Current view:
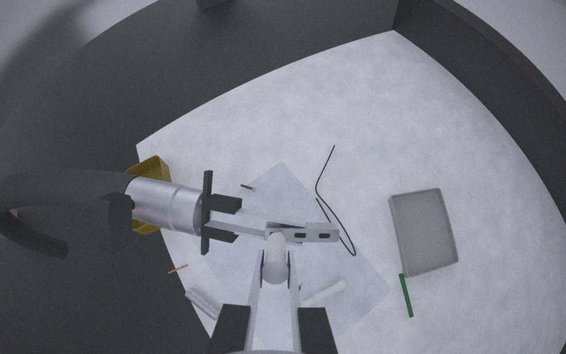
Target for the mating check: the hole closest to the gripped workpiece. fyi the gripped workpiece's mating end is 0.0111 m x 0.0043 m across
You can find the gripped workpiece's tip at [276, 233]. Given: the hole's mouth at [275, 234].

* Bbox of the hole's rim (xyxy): [269, 231, 281, 237]
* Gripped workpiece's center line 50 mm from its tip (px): [275, 252]
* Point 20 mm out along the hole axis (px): [275, 242]
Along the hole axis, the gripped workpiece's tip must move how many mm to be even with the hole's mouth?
Hard to tell from this far: about 0 to 7 mm. A closer look would settle it.
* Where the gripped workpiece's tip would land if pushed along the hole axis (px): [276, 233]
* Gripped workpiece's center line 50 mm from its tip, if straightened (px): [276, 254]
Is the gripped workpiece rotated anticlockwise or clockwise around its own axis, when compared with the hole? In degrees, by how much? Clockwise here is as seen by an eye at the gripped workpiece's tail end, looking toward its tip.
Anticlockwise, 9 deg
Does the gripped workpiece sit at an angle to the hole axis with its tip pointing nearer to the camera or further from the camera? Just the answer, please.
Further
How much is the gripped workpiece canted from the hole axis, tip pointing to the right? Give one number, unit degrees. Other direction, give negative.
0
